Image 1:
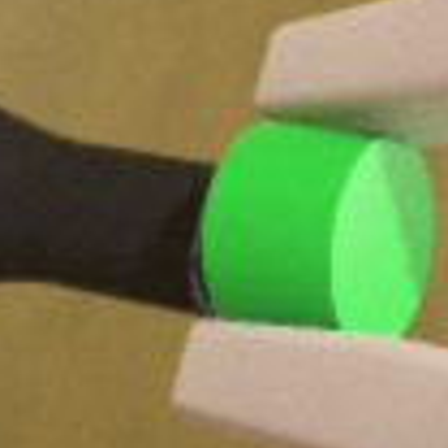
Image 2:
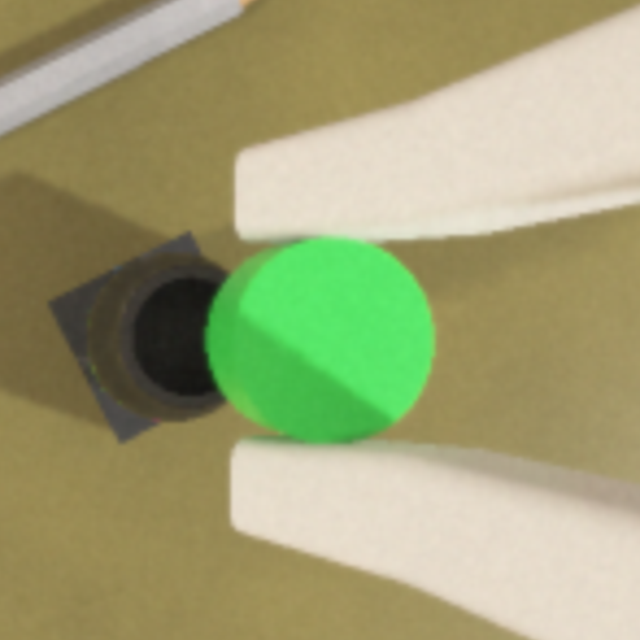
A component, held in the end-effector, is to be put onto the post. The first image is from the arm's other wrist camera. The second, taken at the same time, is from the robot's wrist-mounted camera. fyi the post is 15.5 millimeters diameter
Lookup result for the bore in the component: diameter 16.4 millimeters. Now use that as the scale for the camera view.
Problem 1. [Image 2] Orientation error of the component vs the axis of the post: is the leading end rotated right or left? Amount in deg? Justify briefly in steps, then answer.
Leading end at (300, 337)
10 mm back along its center line: (325, 340)
If it were straight, that would be at (314, 338)
The difference has a component of 11.2 px right
At about 10.29 px/mm, that's 11.2 / 10.29 = 1.1 mm
Its tail end leans asin(1.1 / 10) = 6° that way, so its leading end points left
=> Left, 6°
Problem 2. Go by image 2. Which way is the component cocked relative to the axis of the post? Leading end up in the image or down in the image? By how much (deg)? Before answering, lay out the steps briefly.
Leading end at (300, 337)
10 mm back along its center line: (325, 340)
If it were straight, that would be at (314, 338)
The difference has a component of 2.1 px down in the image
At about 10.41 px/mm, that's 2.1 / 10.41 = 0.2 mm
Its tail end leans asin(0.2 / 10) = 1° that way, so its leading end points up in the image
=> Up, 1°
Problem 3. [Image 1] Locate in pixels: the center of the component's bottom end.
(257, 227)
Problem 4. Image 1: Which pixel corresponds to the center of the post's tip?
(227, 243)
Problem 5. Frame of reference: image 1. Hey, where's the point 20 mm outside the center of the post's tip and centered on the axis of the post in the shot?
(409, 278)
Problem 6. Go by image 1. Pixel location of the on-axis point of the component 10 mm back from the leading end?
(351, 239)
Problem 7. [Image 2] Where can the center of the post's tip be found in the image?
(192, 336)
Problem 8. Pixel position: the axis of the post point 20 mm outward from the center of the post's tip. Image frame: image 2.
(205, 336)
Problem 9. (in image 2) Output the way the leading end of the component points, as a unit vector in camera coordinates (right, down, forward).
[-0.28, 0.03, 0.96]
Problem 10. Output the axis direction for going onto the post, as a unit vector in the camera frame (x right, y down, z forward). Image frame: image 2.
[-0.17, 0.05, 0.98]
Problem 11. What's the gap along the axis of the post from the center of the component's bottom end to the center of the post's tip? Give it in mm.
8.0 mm
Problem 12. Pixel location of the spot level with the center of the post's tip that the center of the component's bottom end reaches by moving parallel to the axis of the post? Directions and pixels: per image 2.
(290, 337)
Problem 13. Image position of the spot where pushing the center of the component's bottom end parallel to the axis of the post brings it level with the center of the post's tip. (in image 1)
(183, 213)
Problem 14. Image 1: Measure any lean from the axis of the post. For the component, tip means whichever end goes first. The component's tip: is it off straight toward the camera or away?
Away, by 6°.
